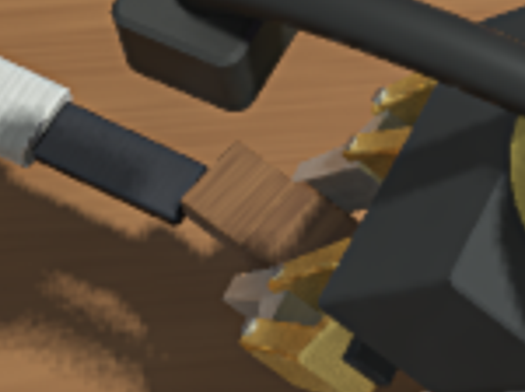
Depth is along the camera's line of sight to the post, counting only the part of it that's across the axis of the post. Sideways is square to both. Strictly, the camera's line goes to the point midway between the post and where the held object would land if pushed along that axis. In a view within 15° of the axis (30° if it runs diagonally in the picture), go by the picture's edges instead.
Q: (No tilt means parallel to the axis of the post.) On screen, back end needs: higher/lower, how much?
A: Higher, 10.5°
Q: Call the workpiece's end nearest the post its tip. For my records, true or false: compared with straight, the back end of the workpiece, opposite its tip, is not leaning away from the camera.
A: True
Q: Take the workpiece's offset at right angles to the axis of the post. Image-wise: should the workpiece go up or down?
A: Down
